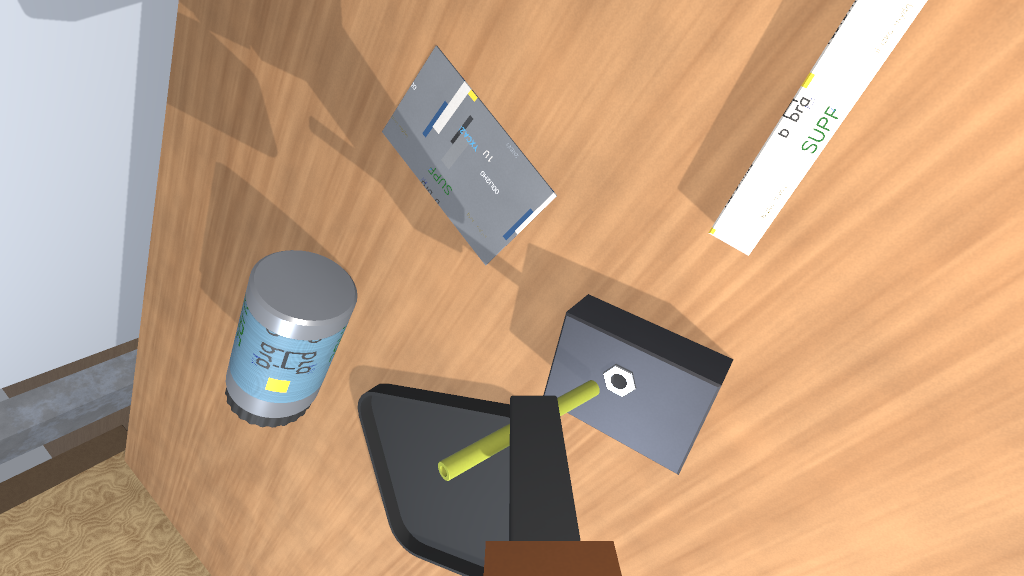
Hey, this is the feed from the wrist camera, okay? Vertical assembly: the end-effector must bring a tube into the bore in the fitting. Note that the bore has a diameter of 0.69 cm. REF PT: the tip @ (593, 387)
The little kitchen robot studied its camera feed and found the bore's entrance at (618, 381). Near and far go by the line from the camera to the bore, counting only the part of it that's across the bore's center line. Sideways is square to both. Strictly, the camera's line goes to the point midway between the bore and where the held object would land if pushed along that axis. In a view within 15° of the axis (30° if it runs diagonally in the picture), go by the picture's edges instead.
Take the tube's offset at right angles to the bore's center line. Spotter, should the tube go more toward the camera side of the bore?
Yes
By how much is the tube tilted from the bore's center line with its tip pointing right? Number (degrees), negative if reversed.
14.7
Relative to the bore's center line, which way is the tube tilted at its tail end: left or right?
left
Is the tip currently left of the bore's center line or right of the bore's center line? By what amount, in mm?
left, 6.1 mm
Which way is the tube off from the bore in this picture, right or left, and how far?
Left, 6.1 mm
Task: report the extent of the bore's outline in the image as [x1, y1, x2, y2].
[610, 373, 626, 389]
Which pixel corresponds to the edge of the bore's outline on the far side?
(614, 386)
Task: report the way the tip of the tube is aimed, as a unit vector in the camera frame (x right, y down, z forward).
[0.75, -0.25, 0.62]
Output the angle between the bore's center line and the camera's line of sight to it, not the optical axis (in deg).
36.3 deg
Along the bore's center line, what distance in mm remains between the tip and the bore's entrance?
2.3 mm
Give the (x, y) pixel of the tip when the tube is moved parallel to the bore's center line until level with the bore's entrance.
(595, 385)
